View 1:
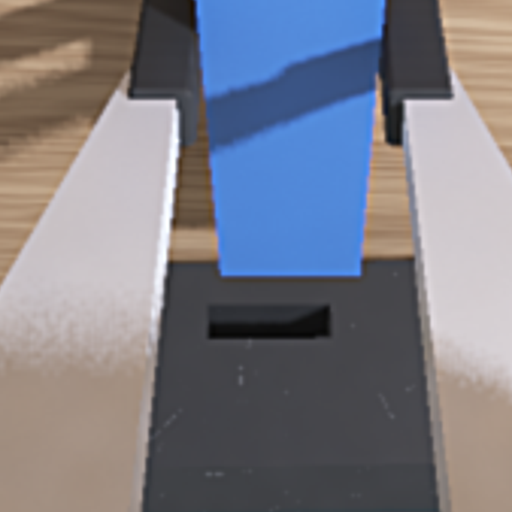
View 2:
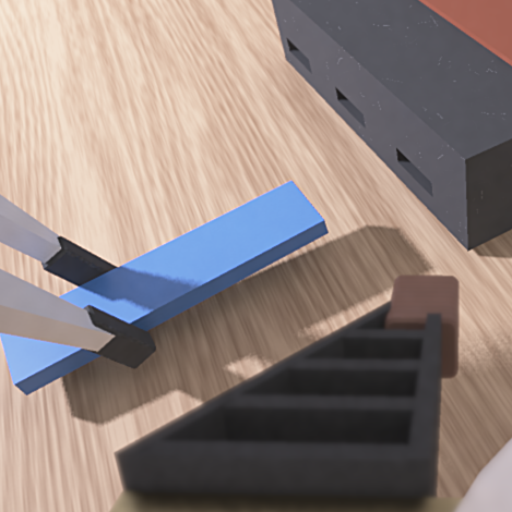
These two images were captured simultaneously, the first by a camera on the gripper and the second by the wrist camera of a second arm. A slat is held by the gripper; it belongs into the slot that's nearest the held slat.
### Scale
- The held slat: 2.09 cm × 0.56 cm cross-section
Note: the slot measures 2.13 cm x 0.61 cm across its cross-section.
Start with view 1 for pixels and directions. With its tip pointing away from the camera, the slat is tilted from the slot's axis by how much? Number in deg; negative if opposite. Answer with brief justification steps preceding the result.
If it were straight, the slat would be seen about 22° from end-on
It's seen about 25° from end-on
Its back end leans 25 - 22 = 3° away from the camera, so its tip points towards the camera
=> -3
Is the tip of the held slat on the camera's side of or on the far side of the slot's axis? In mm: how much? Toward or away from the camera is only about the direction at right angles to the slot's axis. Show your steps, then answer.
View 1: tip at (290, 258), slot at (269, 321)
View 2: tip at (310, 206), slot at (414, 171)
Let g be the gap along the axis, d the offset away from view 1's camera, and s the offset to the right in view 1
s ≈ 2.6 mm
In view 1 it looks 9.4 mm out along the axis: 0.33 g + 0.94 d - 0.01 s = 9.4
In view 2 it looks 31.9 mm out along the axis: 0.94 g + 0.26 d + 0.24 s = 31.9
Solving: g = 33.8 mm, d = -1.8 mm
=> camera's side, 1.8 mm
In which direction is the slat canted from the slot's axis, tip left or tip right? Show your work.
Tip at (290, 258)
50 mm back along its center line: (290, 82)
If it were straight, that would be at (303, 103)
The difference has a component of 15.0 px left
At about 8.09 px/mm, that's 15.0 / 8.09 = 1.9 mm
Its back end leans asin(1.9 / 50) = 2° that way, so its tip points right
=> right
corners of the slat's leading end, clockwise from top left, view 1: (222, 240), (358, 240), (359, 275), (220, 275)
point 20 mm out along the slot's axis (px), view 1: (272, 278)
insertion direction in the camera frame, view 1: [-0.03, 0.58, 0.82]
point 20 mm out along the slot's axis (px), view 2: (357, 197)
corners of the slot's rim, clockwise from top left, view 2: (396, 146), (431, 182), (432, 197), (397, 161)
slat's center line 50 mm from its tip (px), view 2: (146, 290)
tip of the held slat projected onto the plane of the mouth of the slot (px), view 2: (409, 162)
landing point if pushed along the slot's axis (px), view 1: (283, 333)
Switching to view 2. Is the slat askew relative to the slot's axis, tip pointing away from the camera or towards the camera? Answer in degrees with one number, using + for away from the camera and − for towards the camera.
-1
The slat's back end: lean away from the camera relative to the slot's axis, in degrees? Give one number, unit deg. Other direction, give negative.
1
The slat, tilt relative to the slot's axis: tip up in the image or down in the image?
up
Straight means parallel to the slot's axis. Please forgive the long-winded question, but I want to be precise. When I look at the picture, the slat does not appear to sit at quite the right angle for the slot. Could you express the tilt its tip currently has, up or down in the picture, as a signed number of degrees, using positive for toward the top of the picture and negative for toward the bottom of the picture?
+4°
